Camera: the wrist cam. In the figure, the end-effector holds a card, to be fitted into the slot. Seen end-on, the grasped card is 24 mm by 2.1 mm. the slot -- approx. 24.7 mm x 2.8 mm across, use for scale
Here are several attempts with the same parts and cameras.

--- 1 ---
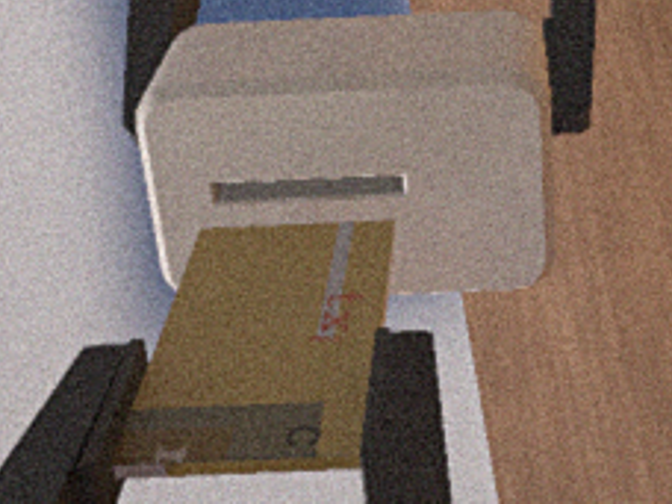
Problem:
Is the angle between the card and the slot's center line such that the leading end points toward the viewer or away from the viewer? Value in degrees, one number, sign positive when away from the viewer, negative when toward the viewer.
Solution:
0.0

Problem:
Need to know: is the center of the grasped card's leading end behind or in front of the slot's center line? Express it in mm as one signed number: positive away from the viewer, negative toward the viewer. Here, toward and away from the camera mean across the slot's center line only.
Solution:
0.0

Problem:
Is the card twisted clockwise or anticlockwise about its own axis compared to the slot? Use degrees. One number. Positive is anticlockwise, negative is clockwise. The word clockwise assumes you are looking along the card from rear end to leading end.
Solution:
0.0

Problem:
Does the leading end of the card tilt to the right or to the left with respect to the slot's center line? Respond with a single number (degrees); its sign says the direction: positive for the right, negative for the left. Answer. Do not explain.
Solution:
0.0

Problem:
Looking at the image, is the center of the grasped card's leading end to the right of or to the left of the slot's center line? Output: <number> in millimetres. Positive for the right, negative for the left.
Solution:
0.0

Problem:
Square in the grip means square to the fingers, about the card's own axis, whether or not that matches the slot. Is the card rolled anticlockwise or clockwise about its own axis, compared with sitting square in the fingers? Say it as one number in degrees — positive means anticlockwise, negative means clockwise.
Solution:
0.0

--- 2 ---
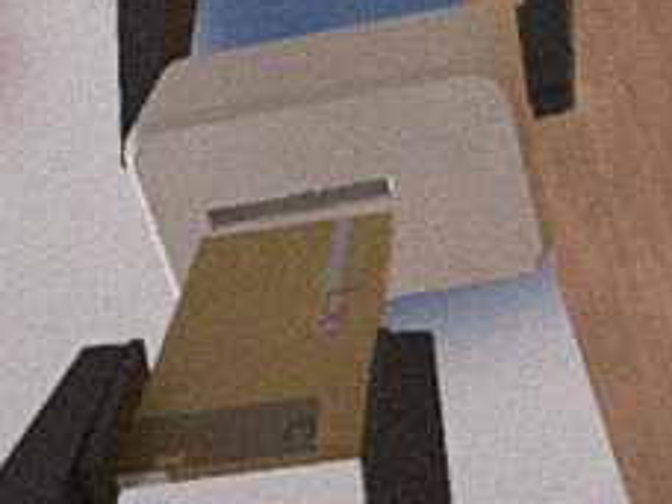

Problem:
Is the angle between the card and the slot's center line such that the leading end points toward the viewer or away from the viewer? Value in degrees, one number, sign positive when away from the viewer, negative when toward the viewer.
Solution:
0.0

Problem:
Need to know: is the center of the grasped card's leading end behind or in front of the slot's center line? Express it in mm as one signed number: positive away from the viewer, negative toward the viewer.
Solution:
-4.4

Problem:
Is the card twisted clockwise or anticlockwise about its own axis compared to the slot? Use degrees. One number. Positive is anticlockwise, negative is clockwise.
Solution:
-2.6

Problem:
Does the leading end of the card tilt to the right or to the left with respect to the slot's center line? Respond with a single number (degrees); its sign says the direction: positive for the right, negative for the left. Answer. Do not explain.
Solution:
0.0

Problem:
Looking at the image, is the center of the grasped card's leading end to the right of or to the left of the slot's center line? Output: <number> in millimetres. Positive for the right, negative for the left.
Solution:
0.6

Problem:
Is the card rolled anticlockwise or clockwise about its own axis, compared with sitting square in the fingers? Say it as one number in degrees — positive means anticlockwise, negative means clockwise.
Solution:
6.5

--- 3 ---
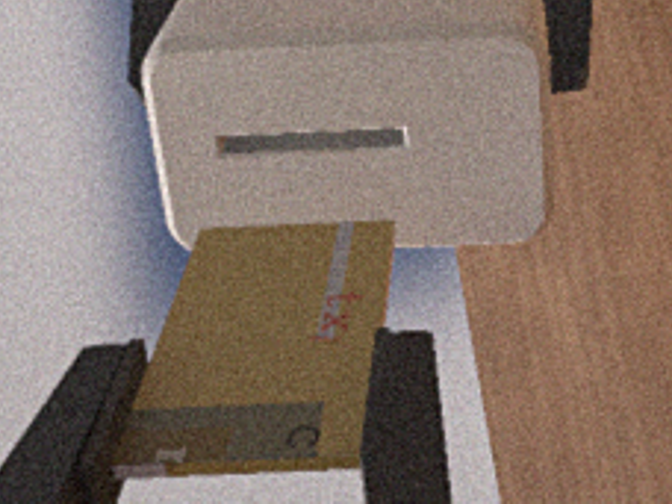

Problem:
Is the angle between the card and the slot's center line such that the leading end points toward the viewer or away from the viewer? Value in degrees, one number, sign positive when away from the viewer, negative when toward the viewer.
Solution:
0.0

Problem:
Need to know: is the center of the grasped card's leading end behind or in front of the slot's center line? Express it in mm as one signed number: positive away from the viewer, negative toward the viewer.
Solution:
4.2

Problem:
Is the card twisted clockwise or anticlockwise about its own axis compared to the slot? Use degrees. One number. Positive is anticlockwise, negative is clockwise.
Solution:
0.0

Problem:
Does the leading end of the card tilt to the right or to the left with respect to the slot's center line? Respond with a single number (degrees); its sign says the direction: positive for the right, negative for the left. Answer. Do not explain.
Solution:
0.0

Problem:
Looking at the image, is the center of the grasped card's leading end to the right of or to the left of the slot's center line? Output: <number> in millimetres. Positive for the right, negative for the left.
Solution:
1.2

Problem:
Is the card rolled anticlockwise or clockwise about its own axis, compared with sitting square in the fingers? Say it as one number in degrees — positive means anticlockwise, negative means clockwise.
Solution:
0.0

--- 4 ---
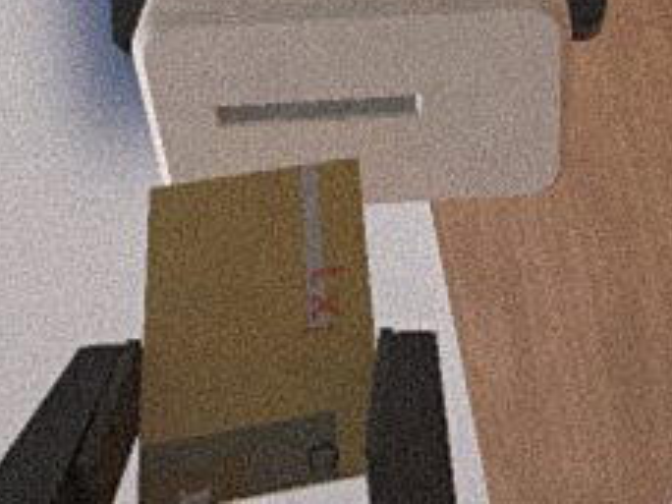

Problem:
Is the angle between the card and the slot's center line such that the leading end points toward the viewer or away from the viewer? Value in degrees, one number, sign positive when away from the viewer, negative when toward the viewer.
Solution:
-19.4

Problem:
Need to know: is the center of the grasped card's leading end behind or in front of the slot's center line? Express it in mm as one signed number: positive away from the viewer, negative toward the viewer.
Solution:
1.8

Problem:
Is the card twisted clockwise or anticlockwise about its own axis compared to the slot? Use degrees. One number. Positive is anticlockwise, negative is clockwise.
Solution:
-1.9

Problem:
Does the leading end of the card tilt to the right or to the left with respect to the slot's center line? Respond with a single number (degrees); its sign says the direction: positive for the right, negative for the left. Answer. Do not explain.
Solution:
-10.5

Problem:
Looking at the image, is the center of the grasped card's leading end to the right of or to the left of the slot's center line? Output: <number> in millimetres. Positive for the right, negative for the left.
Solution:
-6.3

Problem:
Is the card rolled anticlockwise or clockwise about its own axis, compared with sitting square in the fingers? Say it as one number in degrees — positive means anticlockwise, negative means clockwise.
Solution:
-5.7

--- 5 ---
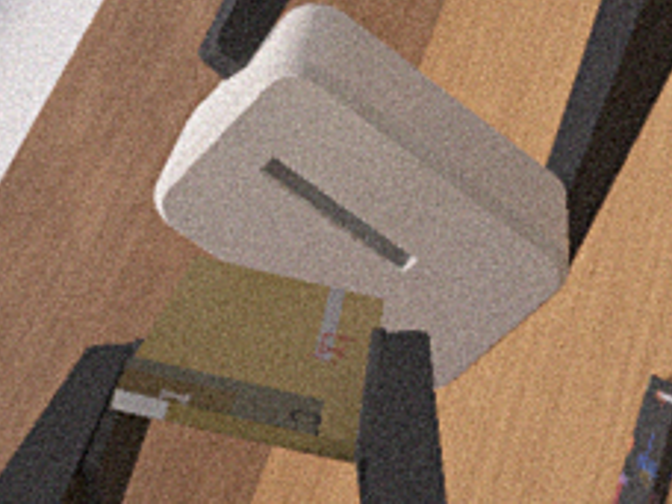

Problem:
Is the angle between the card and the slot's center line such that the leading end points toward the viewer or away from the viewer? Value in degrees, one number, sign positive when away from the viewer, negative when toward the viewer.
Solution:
22.3

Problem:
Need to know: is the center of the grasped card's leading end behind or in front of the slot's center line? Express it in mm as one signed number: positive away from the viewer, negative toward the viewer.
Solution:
-0.6

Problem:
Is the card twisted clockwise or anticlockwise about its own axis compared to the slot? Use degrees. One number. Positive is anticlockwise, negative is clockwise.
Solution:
27.0

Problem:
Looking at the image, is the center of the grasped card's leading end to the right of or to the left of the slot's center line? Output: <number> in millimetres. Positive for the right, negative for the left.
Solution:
-4.1

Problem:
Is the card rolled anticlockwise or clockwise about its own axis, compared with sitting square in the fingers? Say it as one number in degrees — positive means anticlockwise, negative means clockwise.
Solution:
-17.0
